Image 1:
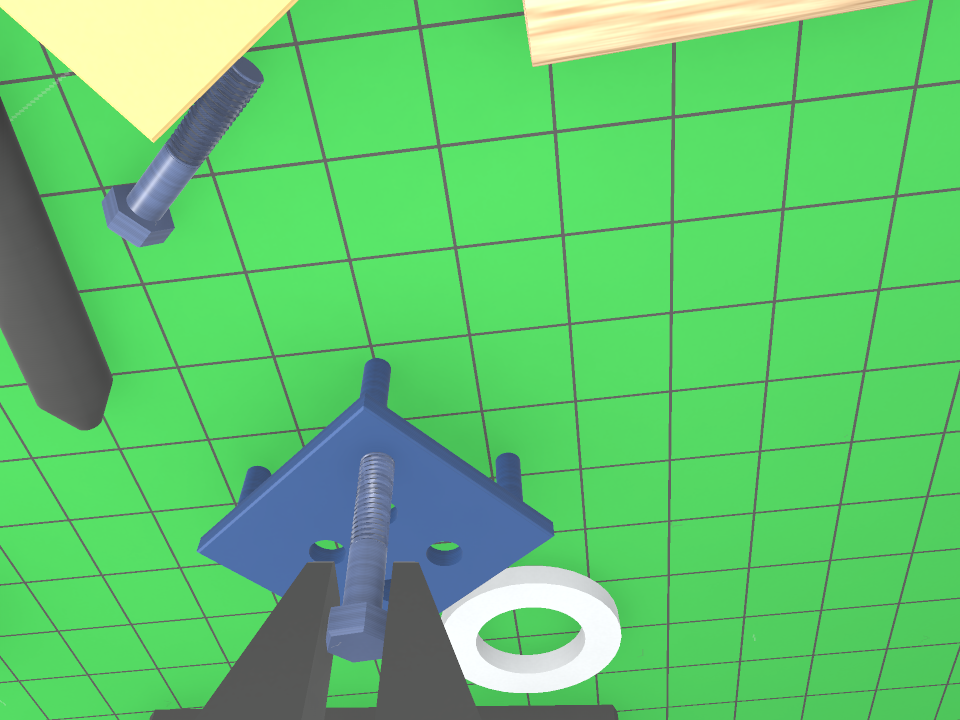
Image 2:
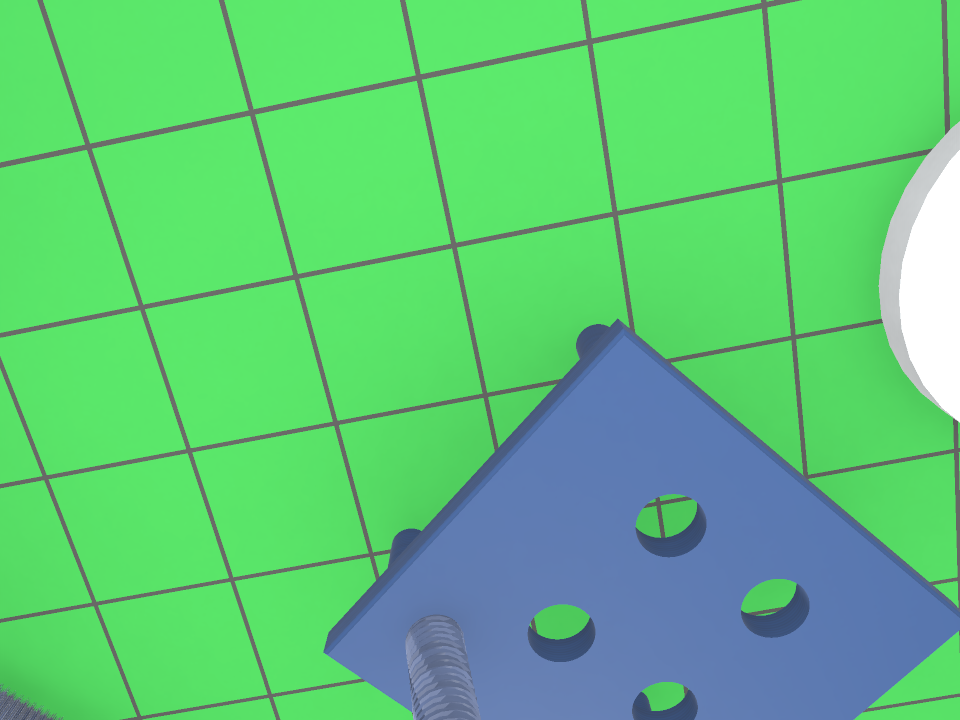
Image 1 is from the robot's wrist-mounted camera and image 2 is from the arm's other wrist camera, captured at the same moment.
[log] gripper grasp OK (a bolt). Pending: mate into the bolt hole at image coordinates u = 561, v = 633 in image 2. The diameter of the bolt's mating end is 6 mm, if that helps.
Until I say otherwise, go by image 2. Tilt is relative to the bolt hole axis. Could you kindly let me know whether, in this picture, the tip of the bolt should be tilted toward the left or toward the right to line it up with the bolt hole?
The tip should be tilted toward the right.
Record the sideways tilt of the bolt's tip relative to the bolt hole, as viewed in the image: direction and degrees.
Left, 8.1°
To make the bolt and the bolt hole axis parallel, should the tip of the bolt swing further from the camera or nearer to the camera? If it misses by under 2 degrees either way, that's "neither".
neither
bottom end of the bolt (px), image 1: [377, 462]
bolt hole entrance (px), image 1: [378, 512]
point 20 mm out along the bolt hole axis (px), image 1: [368, 605]
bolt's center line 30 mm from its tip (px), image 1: [360, 626]
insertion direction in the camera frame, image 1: [-0.01, -0.60, 0.80]
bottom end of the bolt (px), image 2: [434, 638]
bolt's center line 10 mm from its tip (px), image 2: [444, 706]
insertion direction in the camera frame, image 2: [0.00, -0.31, 0.95]
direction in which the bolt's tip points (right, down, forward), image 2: [-0.15, -0.31, 0.94]
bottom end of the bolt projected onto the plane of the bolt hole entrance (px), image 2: [434, 634]
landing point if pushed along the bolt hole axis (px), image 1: [378, 459]
